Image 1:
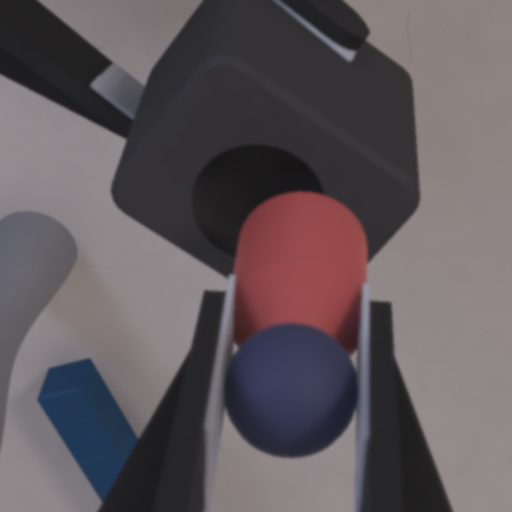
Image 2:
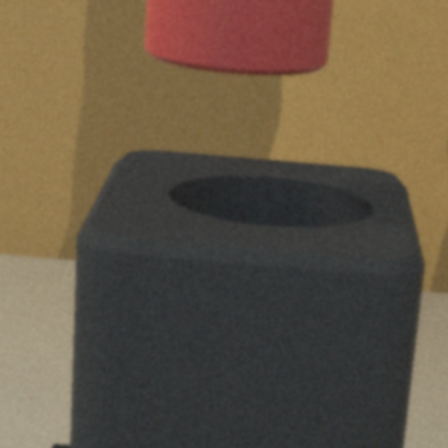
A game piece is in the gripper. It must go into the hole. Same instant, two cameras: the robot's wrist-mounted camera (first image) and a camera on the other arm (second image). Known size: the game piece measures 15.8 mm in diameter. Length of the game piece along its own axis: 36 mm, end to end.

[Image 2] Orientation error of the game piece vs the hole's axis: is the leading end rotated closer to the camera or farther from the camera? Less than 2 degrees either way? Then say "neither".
neither

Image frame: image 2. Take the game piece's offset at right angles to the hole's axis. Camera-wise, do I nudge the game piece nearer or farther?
nearer

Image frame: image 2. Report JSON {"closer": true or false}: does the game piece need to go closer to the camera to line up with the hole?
{"closer": true}
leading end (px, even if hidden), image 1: [302, 246]
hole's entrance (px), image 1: [258, 204]
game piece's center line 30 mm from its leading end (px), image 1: [290, 395]
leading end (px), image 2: [236, 59]
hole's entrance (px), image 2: [271, 200]
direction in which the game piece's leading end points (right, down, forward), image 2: [-0.08, 0.92, 0.38]
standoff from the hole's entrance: 10.8 mm
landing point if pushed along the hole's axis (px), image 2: [227, 183]
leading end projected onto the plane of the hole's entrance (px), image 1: [306, 203]

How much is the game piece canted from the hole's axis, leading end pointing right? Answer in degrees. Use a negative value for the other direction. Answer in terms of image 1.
0.0

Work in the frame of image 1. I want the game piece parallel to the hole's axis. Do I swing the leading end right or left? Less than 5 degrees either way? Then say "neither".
neither

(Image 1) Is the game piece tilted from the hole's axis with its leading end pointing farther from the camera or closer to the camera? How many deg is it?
0.0 degrees
